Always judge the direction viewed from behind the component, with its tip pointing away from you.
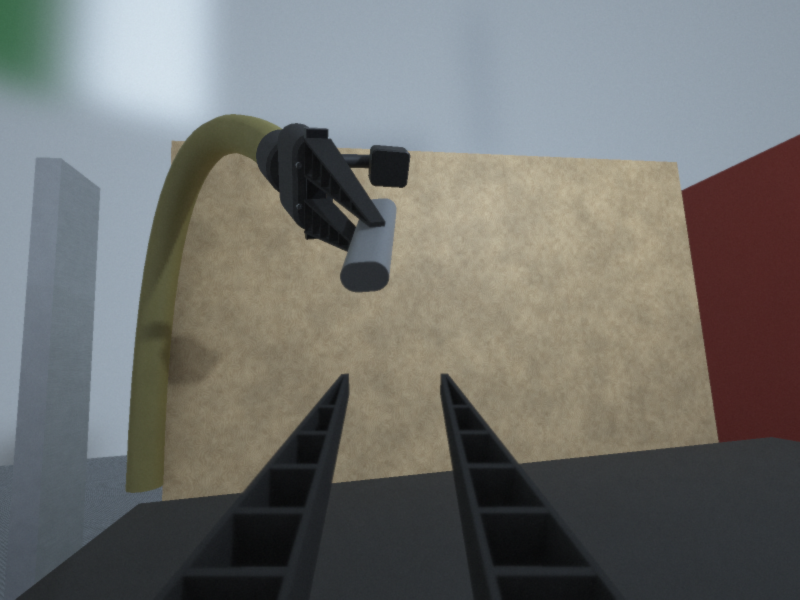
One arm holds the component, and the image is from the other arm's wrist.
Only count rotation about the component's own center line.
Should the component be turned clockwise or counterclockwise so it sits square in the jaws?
Counterclockwise
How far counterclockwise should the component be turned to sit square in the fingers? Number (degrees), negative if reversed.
12
